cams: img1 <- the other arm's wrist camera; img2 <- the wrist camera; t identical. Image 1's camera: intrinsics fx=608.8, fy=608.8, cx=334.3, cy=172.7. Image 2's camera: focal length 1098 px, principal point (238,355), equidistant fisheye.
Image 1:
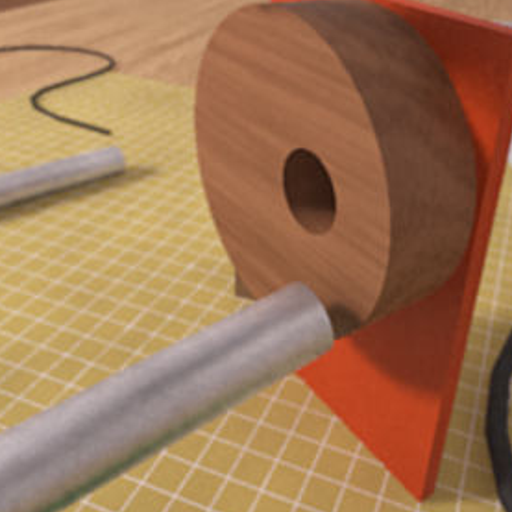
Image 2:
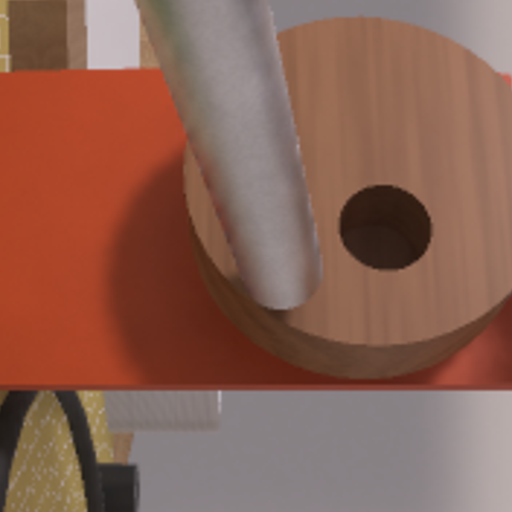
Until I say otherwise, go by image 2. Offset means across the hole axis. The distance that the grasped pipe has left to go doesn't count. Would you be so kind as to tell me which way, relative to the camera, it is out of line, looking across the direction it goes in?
Toward the camera
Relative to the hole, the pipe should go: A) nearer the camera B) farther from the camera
B
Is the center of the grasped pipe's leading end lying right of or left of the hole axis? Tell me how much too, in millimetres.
Left, 17.8 mm
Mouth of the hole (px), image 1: (308,192)
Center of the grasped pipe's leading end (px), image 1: (311,316)
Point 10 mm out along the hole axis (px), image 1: (267,204)
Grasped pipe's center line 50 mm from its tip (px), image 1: (59,455)
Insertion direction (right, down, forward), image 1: [0.78, -0.22, 0.59]
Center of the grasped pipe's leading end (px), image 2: (282,271)
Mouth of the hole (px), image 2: (385,227)
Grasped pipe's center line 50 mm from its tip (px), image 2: (244,141)
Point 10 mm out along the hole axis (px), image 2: (391,206)
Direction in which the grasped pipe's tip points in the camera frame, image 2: [0.15, 0.32, 0.94]
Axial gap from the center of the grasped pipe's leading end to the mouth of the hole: 6.9 mm
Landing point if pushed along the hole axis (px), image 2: (281,284)
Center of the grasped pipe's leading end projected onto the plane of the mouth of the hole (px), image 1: (337,304)
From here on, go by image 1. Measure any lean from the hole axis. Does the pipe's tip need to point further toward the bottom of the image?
Yes
